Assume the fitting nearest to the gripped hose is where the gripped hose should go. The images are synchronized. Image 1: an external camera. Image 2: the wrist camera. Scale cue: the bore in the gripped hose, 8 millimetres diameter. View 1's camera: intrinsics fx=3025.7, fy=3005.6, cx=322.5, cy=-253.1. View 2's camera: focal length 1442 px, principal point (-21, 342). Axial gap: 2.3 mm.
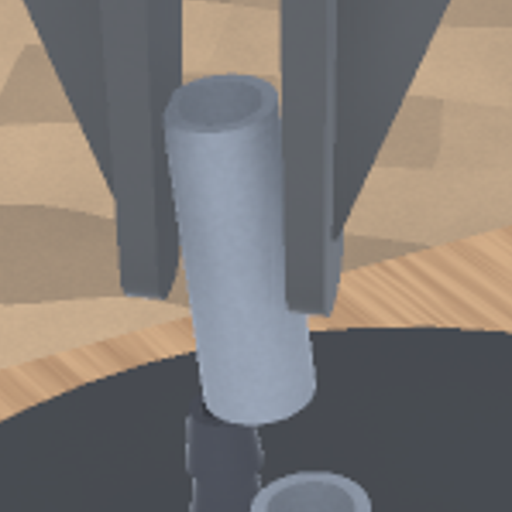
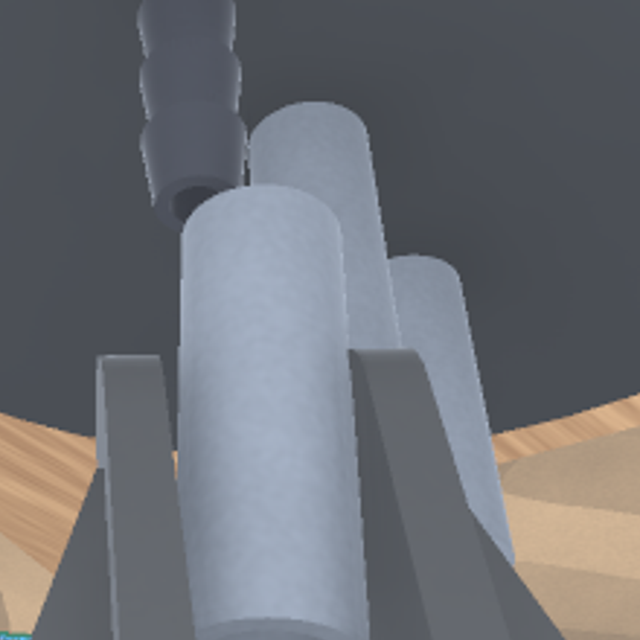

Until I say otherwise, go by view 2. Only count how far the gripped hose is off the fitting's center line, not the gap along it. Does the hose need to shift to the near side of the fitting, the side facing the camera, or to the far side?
near

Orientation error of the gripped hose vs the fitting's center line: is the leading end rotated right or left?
Right
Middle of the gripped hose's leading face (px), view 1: (260, 393)
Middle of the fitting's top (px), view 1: (219, 406)
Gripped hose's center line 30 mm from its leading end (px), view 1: (222, 120)
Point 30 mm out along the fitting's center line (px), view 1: (195, 139)
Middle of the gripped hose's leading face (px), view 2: (260, 236)
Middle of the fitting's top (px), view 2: (197, 205)
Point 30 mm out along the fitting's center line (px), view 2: (219, 595)
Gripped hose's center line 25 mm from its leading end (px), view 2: (268, 556)
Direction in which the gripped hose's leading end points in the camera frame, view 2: [0.10, -0.78, 0.62]
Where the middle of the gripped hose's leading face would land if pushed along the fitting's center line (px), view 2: (258, 211)
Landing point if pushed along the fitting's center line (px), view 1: (261, 413)
